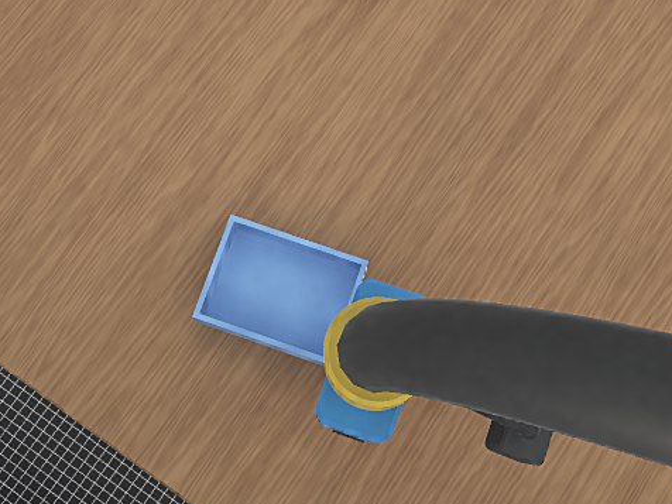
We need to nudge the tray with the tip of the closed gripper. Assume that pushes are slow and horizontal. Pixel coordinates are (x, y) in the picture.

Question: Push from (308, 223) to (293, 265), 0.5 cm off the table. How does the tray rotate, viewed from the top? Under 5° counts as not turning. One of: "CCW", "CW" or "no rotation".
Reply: no rotation
